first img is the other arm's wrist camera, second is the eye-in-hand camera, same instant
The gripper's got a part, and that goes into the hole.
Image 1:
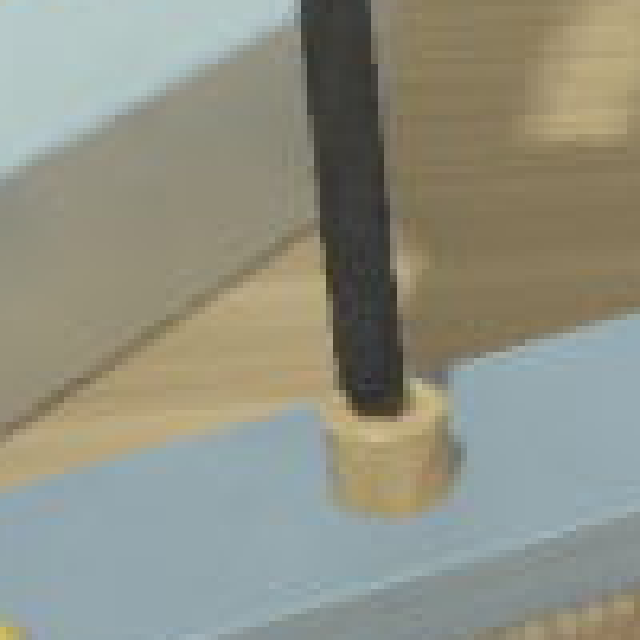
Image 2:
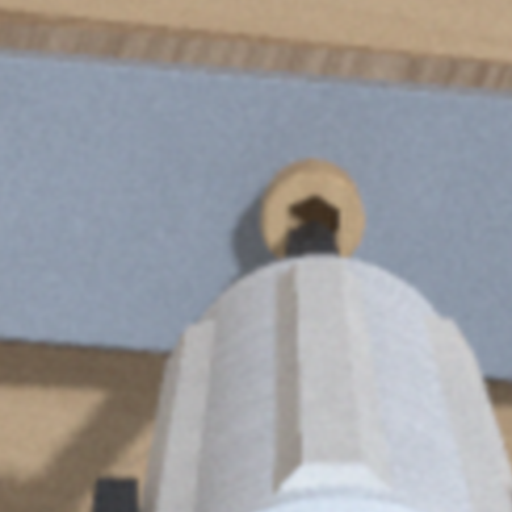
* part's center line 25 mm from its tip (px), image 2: (314, 303)
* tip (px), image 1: (371, 389)
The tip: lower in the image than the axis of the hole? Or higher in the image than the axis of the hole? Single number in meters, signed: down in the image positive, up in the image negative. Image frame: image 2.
+0.0025
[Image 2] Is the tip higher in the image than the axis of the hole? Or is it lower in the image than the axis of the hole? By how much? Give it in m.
lower, 0.0025 m
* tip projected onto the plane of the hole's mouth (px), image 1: (371, 391)
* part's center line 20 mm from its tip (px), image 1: (350, 180)
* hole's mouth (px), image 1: (382, 404)
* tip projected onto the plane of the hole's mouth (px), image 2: (311, 245)
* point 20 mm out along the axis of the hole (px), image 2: (318, 264)
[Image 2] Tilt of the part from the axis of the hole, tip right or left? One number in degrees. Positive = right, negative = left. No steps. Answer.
+1
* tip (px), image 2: (311, 246)
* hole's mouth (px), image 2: (313, 222)
